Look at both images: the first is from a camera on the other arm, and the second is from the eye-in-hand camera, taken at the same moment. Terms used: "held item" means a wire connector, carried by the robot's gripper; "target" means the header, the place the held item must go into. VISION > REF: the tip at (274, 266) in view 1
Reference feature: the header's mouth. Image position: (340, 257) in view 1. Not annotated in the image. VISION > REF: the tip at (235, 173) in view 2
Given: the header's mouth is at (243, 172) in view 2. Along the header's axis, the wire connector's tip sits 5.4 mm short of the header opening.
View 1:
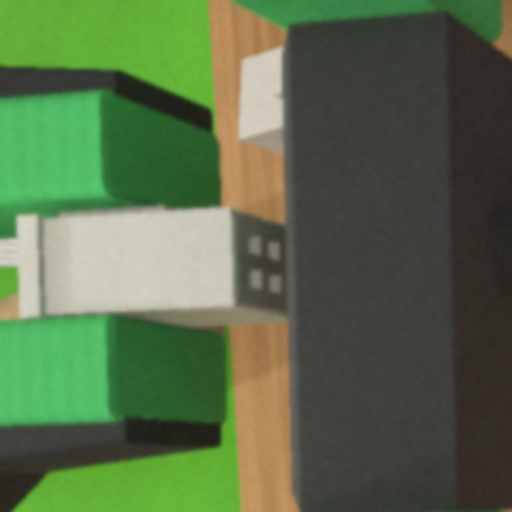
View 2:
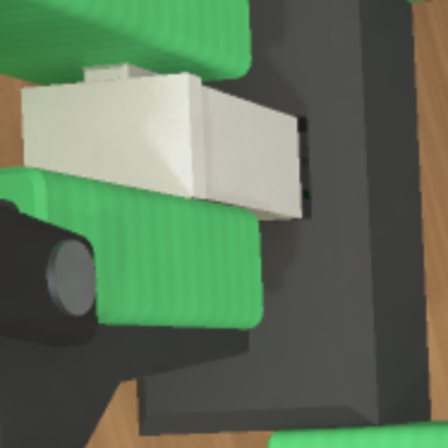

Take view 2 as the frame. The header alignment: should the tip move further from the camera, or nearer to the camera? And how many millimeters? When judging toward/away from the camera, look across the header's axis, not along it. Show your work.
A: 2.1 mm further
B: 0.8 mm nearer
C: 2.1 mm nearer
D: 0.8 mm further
View 2: tip at (235, 173), header at (243, 172)
View 1: tip at (274, 266), header at (340, 257)
Let g be the gap along the axis, d the offset away from view 2's camera, and s the offset downward in view 2
s ≈ 0.3 mm
In view 2 it looks 0.6 mm out along the axis: 0.45 g + 0.89 d = 0.6
In view 1 it looks 5.7 mm out along the axis: 0.87 g - 0.48 d - 0.06 s = 5.7
Solving: g = 5.4 mm, d = -2.1 mm
So: A
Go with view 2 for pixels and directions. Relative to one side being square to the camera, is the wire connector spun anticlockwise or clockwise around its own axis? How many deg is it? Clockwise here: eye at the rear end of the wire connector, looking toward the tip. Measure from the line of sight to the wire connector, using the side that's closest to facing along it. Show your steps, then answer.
Across its tip, its midline runs from (233, 124) to (238, 222)
Square to the camera, that would run from (246, 125) to (225, 221)
So it's rolled about 17° anticlockwise
So: Anticlockwise, 17°
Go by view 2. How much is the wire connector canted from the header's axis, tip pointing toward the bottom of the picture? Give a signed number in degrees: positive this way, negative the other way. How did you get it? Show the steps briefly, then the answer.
Tip at (235, 173)
20 mm back along its center line: (111, 143)
If it were straight, that would be at (111, 142)
The difference has a component of 0.8 px toward the bottom of the picture
At about 13.55 px/mm, that's 0.8 / 13.55 = 0.1 mm
Its rear end leans asin(0.1 / 20) = 0° that way
So: 0
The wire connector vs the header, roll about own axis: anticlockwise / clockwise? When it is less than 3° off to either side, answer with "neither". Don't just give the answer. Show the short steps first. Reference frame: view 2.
Across its tip, its midline runs from (233, 124) to (238, 222)
Matched to the header, that would run from (233, 124) to (238, 222)
So it's rolled about 0°
So: neither
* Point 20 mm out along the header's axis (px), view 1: (144, 268)
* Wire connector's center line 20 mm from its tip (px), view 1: (79, 277)
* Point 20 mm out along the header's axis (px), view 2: (126, 142)
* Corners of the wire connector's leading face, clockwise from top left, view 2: (169, 129), (298, 118), (303, 218), (174, 227)
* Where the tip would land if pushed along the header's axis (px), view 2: (263, 180)
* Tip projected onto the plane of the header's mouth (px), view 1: (329, 263)
